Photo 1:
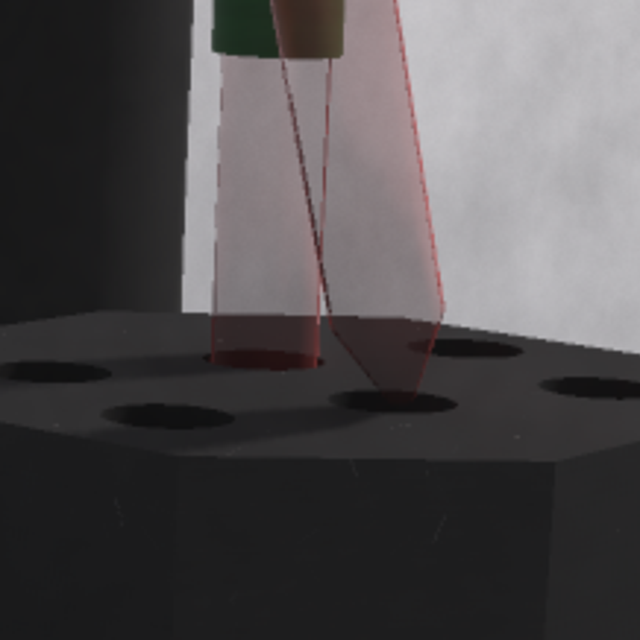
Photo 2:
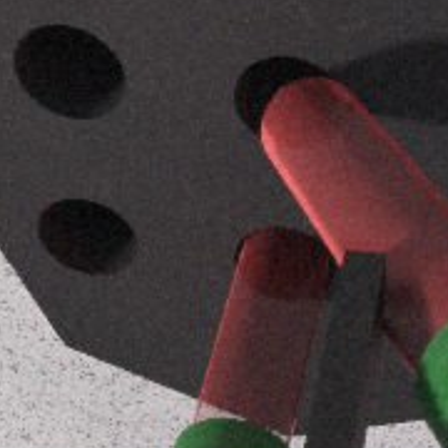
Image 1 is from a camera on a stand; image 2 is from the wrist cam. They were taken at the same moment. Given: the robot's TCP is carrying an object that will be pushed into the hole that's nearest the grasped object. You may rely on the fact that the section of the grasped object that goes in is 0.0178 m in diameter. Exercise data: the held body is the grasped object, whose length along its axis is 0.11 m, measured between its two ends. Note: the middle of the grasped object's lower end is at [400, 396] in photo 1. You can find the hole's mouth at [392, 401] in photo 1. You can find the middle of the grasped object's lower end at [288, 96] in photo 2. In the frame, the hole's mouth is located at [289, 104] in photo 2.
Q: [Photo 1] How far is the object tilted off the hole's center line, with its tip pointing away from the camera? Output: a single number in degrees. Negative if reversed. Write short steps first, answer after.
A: If it were straight, the object would be seen about 80° from end-on
It's seen about 53° from end-on
Its tail end leans 80 - 53 = 27° nearer to the camera, so its tip points further from the camera
So: 27
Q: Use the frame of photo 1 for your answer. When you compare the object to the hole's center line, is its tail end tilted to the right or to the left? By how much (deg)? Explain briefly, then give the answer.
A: Tip at [400, 396]
50 mm back along its center line: [354, 125]
If it were straight, that would be at [418, 72]
The difference has a component of 59.2 px to the left
At about 6.73 px/mm, that's 59.2 / 6.73 = 8.8 mm
Its tail end leans asin(8.8 / 50) = 10° that way, so its tip points to the right
So: 10° left
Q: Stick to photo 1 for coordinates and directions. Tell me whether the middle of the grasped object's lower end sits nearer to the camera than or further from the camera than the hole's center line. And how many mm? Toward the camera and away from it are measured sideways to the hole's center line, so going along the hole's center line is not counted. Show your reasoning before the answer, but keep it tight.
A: Photo 1: tip at [400, 396], hole at [392, 401]
Photo 2: tip at [288, 96], hole at [289, 104]
Let g be the gap along the axis, d the offset away from photo 1's camera, and s the offset to the right in photo 1
s ≈ 1.3 mm
In photo 1 it looks 0.8 mm out along the axis: 0.98 g + 0.18 d = 0.8
In photo 2 it looks -1.2 mm out along the axis: 0.6 g + 0.74 d - 0.29 s = -1.2
Solving: g = 1.2 mm, d = -2.1 mm
So: 2.1 mm nearer
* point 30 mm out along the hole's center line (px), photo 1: [402, 210]
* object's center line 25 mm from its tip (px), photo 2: [327, 146]
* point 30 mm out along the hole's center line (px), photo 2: [259, 209]
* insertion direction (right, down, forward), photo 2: [0.08, -0.69, 0.72]
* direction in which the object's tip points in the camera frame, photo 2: [-0.35, -0.46, 0.82]
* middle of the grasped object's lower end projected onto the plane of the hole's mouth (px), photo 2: [290, 93]
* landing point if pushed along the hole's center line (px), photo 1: [400, 404]
